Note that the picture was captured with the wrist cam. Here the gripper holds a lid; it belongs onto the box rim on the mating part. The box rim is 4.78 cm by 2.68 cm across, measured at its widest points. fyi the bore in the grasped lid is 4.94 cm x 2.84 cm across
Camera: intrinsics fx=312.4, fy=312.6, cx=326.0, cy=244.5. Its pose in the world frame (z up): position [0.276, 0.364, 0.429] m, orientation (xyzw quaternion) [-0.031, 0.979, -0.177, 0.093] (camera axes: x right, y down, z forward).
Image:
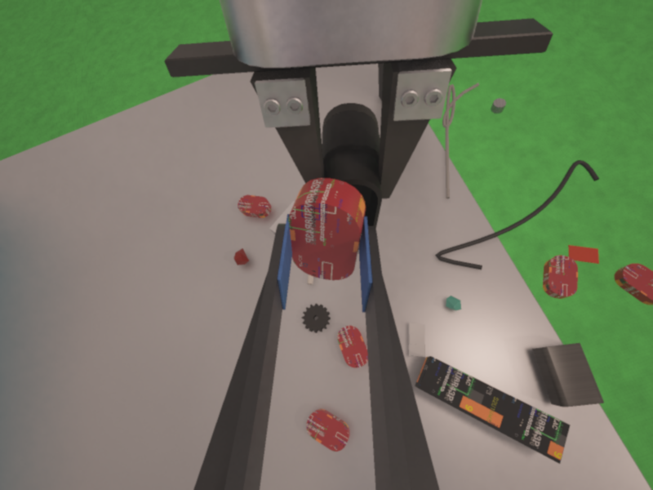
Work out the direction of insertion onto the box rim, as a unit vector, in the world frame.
[0.12, -0.94, -0.33]
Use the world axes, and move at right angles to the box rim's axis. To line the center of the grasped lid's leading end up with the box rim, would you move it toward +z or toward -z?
-z
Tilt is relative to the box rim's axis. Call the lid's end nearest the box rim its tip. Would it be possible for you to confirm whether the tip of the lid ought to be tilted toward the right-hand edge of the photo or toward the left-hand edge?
It ought to be tilted toward the left-hand edge.
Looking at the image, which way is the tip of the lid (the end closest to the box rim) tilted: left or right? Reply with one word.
right
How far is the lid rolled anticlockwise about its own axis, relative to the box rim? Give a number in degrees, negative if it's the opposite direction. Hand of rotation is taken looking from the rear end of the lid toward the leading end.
0
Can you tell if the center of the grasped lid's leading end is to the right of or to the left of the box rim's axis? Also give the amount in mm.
left, 10.0 mm
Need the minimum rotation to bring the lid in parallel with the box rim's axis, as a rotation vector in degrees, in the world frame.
[-2, -4, 11]
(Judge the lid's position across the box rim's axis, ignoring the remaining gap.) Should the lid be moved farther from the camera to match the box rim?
Yes
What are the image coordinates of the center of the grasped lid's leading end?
(330, 221)
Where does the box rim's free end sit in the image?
(351, 217)
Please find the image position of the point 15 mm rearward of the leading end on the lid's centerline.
(323, 245)
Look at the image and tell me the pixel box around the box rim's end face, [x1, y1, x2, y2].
[323, 179, 381, 248]
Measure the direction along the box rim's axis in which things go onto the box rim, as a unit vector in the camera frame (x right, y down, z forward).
[0.02, -0.77, 0.64]
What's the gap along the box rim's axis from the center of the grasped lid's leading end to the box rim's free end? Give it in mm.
5.8 mm
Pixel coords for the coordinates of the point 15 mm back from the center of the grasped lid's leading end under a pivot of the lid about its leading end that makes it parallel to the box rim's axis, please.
(330, 245)
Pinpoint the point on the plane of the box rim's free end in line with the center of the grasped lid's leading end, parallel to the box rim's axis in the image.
(330, 213)
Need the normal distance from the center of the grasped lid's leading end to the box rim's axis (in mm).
10.6 mm
